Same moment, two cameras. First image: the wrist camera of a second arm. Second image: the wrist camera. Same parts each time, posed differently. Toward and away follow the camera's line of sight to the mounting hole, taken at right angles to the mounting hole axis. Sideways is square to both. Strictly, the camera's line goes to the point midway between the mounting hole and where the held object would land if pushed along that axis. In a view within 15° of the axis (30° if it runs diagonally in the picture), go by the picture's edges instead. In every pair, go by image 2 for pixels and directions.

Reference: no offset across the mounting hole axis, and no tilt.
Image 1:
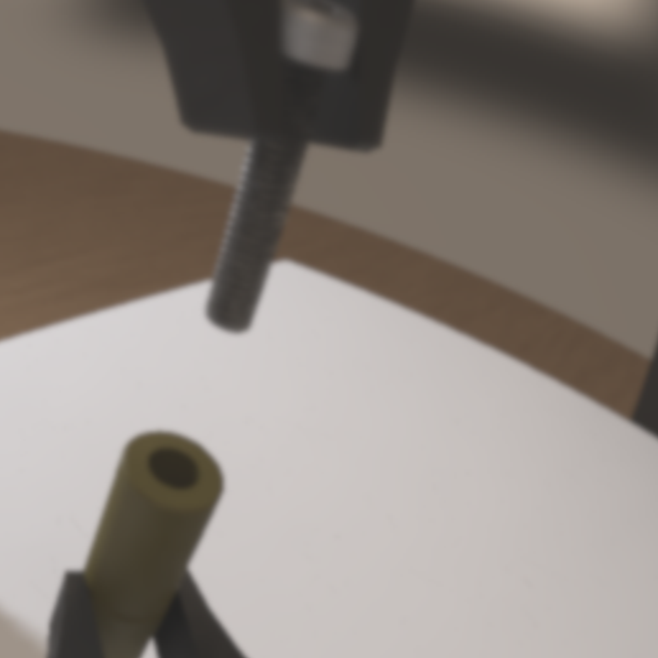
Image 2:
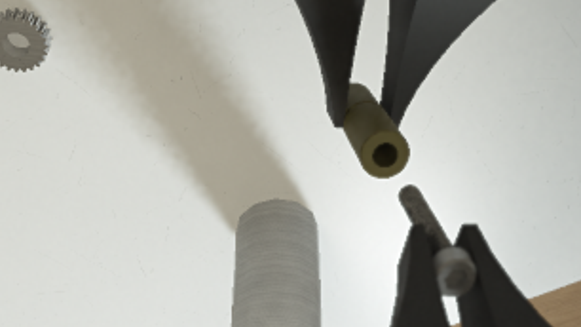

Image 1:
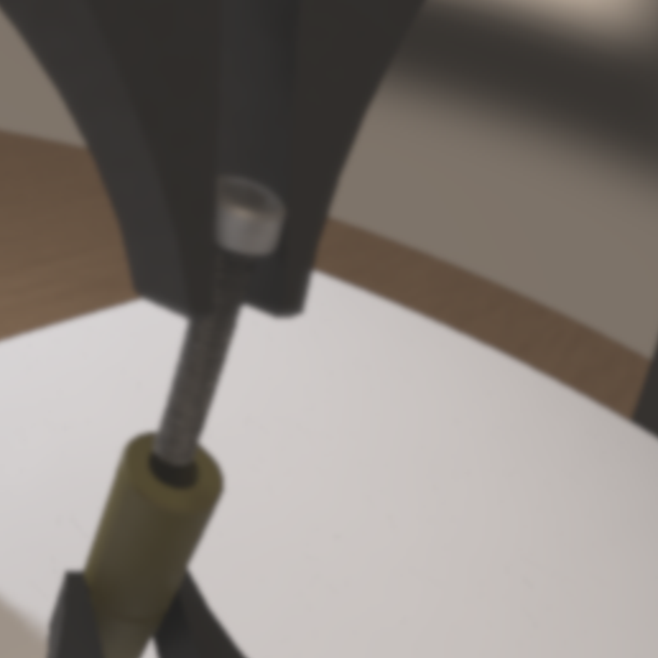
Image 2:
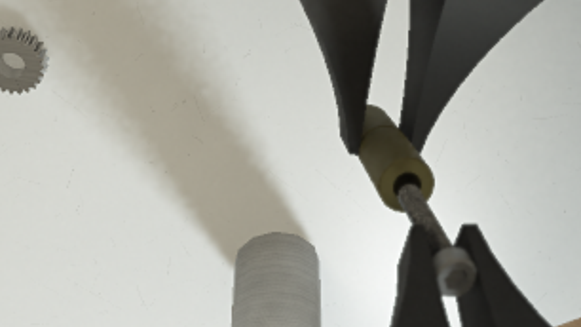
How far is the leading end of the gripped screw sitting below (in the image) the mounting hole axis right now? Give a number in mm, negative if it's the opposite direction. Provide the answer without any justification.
1.2
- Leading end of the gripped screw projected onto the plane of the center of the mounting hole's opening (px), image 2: (406, 191)
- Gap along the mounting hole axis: 1.7 mm

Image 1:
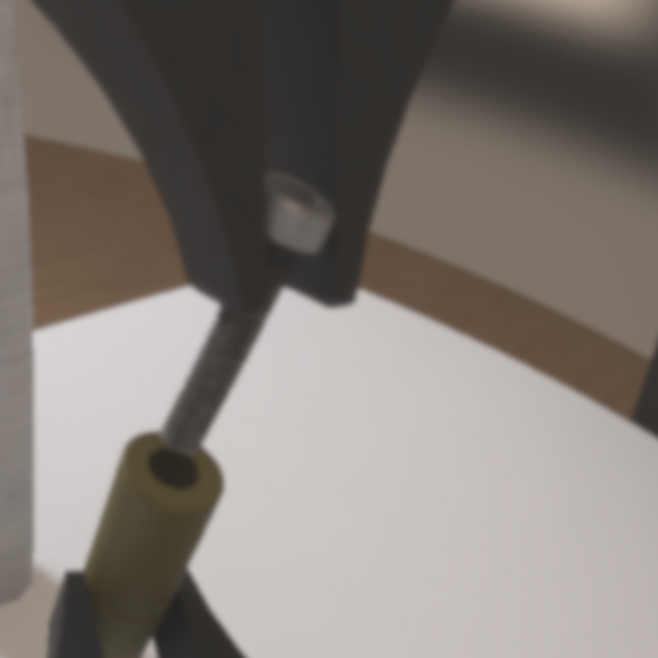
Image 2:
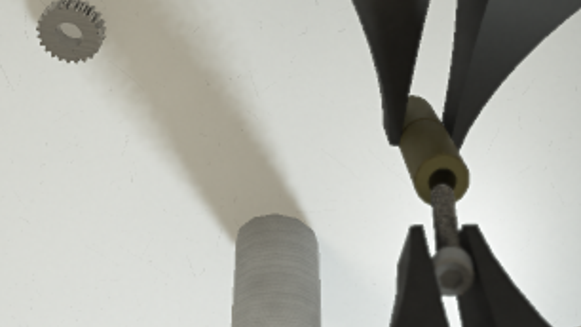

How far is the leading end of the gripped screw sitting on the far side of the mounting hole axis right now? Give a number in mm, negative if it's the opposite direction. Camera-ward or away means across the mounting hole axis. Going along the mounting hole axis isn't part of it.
1.1
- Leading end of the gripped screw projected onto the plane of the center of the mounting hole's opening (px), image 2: (439, 188)
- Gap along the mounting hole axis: 2.9 mm

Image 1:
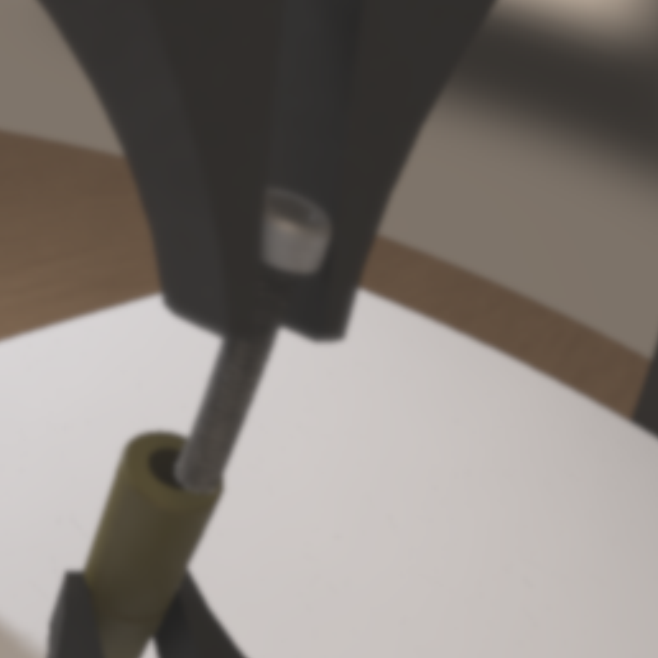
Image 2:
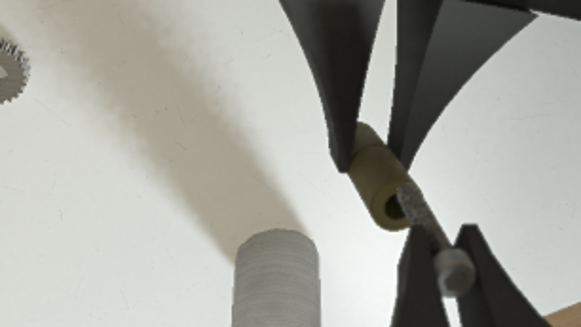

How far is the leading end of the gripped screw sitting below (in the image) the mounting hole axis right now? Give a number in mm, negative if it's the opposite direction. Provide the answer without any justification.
-5.1
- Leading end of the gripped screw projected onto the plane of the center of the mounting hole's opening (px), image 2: (402, 184)
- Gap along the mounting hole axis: 4.1 mm
